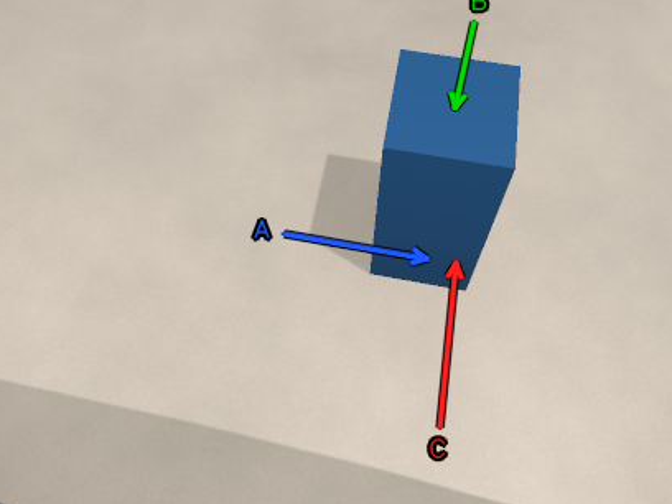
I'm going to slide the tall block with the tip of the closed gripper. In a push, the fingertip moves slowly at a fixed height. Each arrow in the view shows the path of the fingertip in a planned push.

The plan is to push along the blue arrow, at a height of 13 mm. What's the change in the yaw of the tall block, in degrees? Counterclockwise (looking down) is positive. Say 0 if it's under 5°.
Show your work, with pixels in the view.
The push goes from [285, 234] to [426, 258].
In the view, it goes mostly right.
The center of mass is at [436, 182]. Projected to the push's height, it's at [427, 220].
The push's line passes below the center of mass.
Pushing right, below the center of mass, turns it counterclockwise.
Answer: 50
